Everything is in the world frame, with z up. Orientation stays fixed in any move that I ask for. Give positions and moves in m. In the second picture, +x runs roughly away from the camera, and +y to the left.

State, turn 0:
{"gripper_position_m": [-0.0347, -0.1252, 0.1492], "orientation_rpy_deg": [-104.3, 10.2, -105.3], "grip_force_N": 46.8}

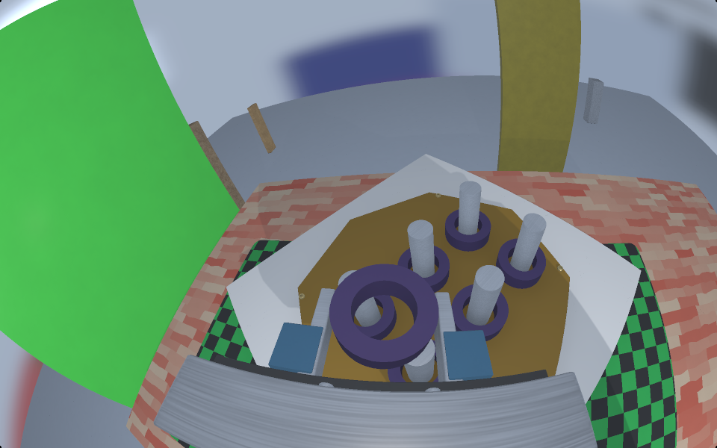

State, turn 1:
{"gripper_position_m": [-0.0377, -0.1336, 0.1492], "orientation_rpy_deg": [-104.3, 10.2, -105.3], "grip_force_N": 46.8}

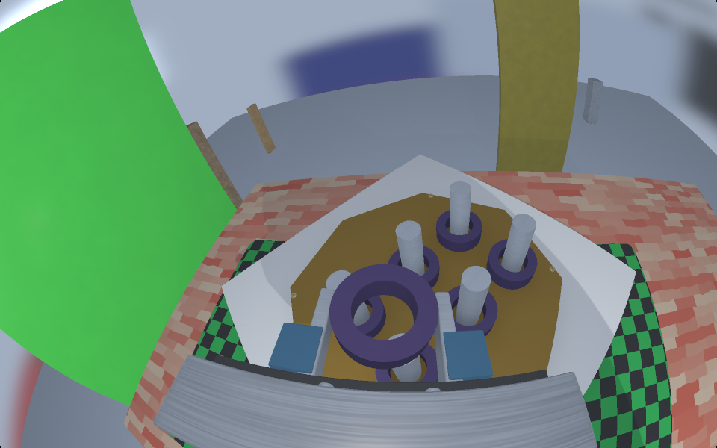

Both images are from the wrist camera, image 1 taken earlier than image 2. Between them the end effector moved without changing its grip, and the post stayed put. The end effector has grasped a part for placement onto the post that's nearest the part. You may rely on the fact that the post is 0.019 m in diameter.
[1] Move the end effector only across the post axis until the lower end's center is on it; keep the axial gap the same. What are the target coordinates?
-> [-0.0429, -0.1374, 0.1492]

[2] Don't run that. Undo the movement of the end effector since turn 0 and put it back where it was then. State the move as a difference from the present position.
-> [0.0030, 0.0084, 0.0000]
